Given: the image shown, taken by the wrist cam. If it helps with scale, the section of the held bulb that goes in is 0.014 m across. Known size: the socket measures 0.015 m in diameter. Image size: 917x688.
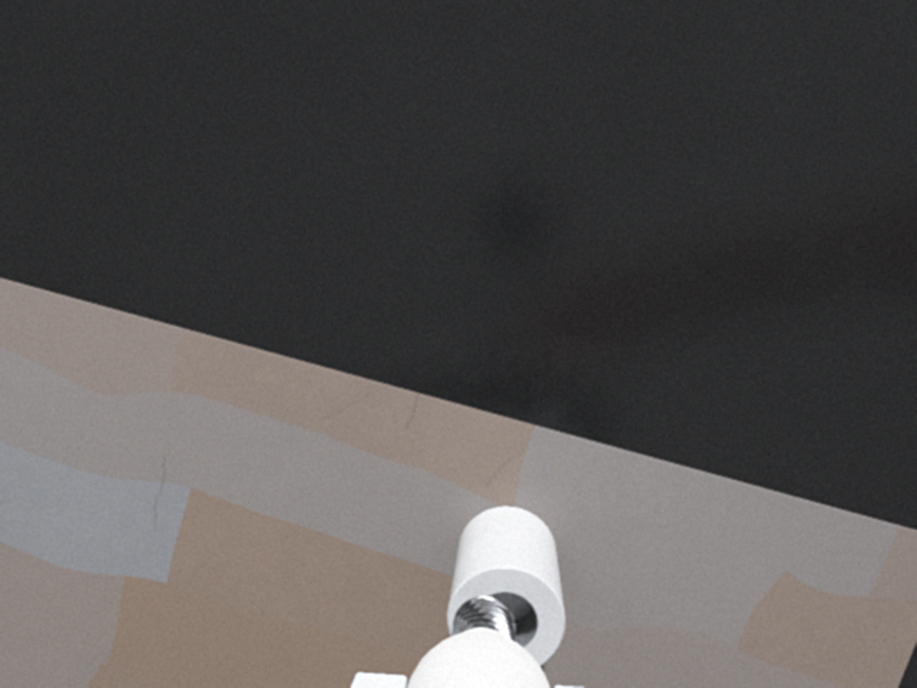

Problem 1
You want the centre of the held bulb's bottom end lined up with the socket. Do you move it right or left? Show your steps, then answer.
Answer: Leading end at (484, 623), socket at (505, 622)
Gap along the axis ≈ 8.4 mm
Pushed straight in, it lands at (485, 604)
Its miss has a component of 21.2 px left
Scale that way ≈ 4.31 px/mm
Offset = 21.2 / 4.31 = 4.9 mm
So: right

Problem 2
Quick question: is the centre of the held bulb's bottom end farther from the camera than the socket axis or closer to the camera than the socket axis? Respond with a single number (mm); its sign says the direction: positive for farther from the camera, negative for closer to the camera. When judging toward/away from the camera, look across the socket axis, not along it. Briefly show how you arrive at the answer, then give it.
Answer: Leading end at (484, 623), socket at (505, 622)
Gap along the axis ≈ 8.4 mm
Pushed straight in, it lands at (485, 604)
Its miss has a component of 15.9 px closer to the camera
Scale that way ≈ 4.0 px/mm
Offset = 15.9 / 4.0 = 4.0 mm
So: -4.0

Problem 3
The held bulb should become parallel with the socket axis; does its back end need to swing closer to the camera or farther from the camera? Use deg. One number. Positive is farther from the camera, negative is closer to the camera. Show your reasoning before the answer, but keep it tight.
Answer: If it were straight, the held bulb would be seen about 30° from end-on
It's seen about 30° from end-on
Its back end leans 30 - 30 = 0°
So: 0

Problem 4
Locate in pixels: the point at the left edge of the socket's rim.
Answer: (473, 619)

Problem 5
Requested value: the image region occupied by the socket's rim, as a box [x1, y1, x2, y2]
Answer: [474, 592, 537, 651]

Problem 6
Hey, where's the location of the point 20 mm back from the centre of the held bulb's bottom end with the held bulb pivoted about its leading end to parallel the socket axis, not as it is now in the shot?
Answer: (480, 677)
